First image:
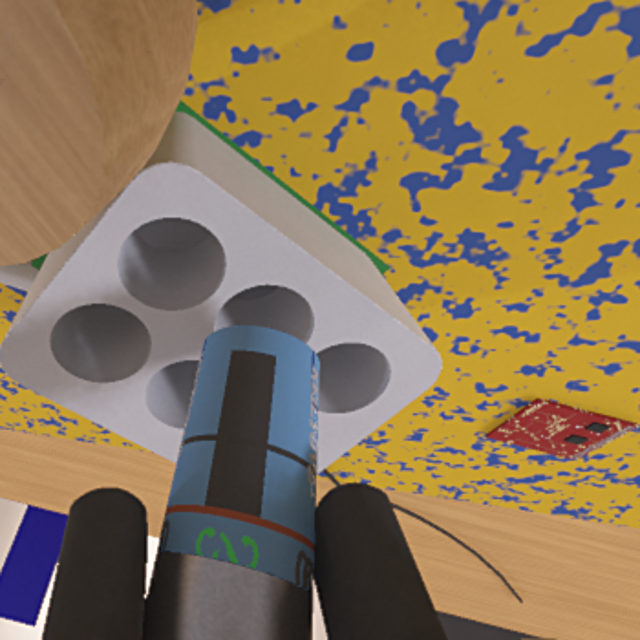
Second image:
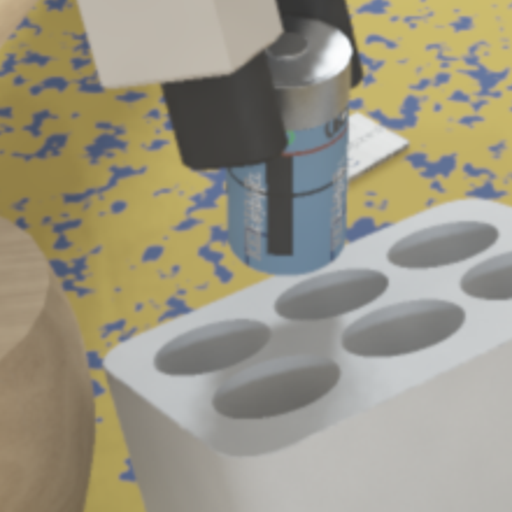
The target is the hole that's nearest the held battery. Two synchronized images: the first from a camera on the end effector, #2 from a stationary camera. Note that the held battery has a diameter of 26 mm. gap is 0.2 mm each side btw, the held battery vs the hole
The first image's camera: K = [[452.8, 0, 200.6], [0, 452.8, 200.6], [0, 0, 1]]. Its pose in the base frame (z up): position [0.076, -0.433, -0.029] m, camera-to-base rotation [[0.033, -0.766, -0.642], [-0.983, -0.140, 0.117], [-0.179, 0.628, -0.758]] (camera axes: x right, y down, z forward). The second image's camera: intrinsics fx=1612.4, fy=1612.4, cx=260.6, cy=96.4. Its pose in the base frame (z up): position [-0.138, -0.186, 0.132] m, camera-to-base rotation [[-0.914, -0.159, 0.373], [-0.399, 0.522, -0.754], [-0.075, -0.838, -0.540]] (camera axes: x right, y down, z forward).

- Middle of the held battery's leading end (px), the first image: [259, 356]
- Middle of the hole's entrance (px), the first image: [264, 327]
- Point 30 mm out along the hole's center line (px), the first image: [289, 425]
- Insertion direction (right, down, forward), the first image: [-0.04, -0.40, 0.91]
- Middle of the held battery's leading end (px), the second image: [286, 237]
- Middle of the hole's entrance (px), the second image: [331, 293]
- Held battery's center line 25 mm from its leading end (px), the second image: [286, 147]
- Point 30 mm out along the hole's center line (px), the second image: [299, 169]
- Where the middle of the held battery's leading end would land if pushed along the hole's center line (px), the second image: [304, 302]
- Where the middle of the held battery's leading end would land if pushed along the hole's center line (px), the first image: [250, 311]
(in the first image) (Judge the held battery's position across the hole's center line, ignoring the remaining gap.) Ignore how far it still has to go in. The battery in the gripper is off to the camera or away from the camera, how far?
To the camera, 5.9 mm.
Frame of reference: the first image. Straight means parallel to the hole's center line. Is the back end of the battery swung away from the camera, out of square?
Yes
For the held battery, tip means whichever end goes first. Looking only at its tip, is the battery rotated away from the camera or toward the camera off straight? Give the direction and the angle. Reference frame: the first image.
Toward the camera, 17°
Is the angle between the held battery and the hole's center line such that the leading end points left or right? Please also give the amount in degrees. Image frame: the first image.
19° right
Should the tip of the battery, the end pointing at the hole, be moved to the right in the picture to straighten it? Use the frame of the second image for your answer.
Yes
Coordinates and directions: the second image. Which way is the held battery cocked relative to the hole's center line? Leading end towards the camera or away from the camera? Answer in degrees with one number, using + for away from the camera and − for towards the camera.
22
